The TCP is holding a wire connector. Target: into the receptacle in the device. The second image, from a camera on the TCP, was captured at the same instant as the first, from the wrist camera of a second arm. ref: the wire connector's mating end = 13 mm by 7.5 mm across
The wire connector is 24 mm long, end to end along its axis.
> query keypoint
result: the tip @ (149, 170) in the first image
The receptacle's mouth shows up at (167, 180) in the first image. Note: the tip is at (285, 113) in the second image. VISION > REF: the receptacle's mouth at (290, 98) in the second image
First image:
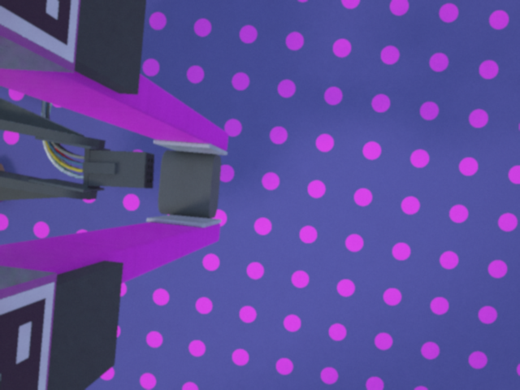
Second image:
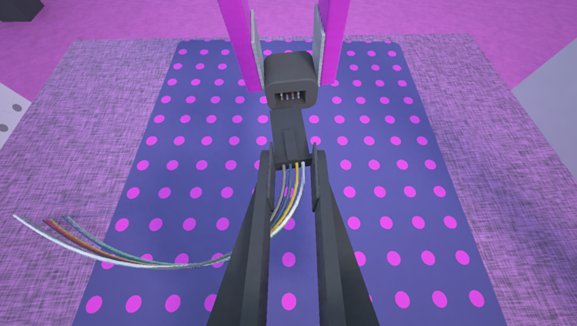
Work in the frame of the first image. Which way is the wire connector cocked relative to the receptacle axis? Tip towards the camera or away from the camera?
Towards

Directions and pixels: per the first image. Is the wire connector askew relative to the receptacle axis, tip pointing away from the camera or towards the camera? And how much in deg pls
6° towards

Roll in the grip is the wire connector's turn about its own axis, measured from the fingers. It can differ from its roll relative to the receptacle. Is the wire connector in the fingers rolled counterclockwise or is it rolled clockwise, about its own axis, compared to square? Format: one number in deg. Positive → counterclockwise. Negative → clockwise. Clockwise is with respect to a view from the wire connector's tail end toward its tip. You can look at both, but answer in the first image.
2

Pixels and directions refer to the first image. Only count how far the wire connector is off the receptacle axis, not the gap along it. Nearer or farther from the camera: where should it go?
nearer

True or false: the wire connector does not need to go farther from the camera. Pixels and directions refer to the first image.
True

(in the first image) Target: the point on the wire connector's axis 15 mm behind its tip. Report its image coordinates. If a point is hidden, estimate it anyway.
(112, 169)

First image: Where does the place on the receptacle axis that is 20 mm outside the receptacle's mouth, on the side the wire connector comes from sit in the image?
(114, 175)

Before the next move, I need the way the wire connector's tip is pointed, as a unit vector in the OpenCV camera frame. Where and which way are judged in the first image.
[0.98, 0.05, -0.17]

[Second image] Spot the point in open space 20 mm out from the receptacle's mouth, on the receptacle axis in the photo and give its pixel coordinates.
(294, 136)

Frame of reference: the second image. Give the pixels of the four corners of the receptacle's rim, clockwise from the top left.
(274, 93), (305, 90), (305, 103), (276, 106)

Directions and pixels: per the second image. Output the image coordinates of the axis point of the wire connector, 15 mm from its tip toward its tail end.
(290, 144)

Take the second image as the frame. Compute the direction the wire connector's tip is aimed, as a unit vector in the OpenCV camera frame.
[-0.14, -0.92, 0.36]

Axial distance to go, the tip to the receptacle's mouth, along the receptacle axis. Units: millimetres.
7.1 mm

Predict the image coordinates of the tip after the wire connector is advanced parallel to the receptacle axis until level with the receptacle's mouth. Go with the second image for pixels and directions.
(284, 101)

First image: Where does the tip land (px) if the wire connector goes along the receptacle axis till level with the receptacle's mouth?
(168, 172)

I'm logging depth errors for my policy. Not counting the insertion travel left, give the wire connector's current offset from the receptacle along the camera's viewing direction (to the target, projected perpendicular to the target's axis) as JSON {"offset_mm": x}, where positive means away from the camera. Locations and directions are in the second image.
{"offset_mm": 0.9}
